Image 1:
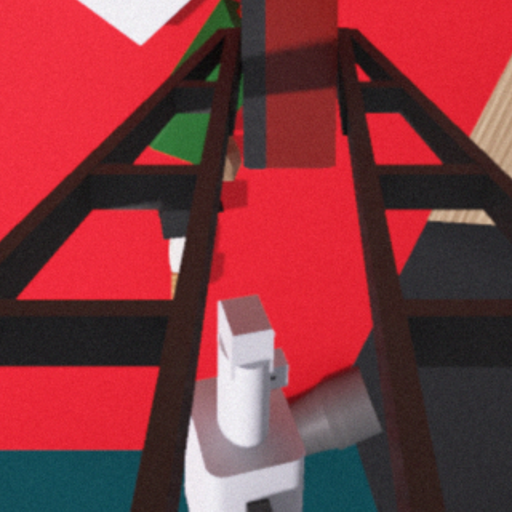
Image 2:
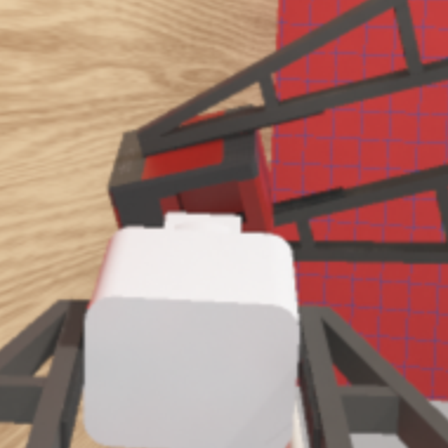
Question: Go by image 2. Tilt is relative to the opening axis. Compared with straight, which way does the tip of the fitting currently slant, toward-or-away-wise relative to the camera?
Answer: Away from the camera
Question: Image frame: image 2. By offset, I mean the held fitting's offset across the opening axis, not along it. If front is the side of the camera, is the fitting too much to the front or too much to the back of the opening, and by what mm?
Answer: Too much to the front, 8.1 mm.
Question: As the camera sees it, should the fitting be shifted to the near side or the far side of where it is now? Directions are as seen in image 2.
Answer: the far side
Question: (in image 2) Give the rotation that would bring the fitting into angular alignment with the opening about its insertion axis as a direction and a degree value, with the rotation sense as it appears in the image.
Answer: anticlockwise 15.8 deg
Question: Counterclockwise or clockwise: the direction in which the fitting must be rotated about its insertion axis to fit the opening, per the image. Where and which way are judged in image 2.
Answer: counterclockwise
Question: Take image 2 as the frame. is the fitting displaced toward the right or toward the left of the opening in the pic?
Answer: toward the left
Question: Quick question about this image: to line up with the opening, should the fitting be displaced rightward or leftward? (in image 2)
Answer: It should be displaced rightward.
